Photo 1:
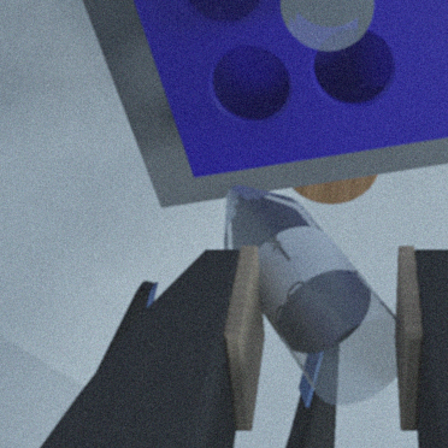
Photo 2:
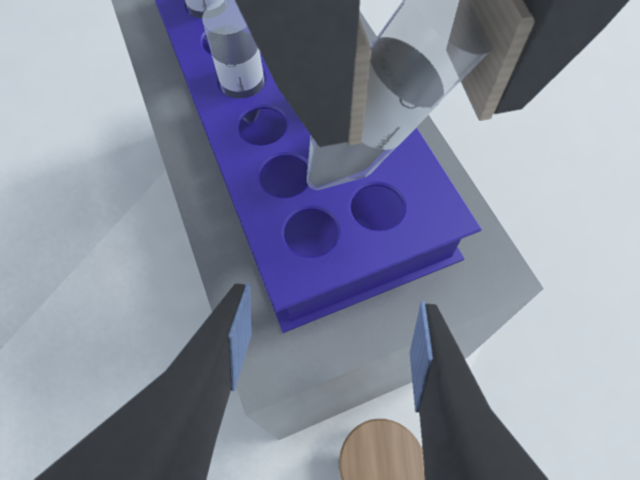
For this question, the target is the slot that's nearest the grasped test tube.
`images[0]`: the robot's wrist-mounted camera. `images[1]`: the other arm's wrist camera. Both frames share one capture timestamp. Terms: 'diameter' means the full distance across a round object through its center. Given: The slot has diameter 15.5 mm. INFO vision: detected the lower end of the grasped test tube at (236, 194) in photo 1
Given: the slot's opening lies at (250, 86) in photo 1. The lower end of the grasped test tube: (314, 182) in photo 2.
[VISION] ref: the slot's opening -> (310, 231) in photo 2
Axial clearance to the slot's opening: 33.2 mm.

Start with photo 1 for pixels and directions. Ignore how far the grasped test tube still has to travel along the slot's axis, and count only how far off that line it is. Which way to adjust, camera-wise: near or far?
Near.
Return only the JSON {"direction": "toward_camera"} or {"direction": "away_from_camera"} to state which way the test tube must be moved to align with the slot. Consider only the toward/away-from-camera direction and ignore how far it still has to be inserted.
{"direction": "toward_camera"}
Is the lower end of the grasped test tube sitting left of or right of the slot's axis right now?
Right
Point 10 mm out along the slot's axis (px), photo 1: (244, 107)
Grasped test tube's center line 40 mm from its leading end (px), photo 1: (343, 336)
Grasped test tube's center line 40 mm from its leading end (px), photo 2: (428, 45)
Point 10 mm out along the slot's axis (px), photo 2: (309, 213)
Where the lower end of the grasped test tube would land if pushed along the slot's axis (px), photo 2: (318, 247)
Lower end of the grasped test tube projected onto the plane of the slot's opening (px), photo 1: (257, 112)
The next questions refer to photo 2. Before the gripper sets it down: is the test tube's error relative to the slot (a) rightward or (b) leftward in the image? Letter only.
a
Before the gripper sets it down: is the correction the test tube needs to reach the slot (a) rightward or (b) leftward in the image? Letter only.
b
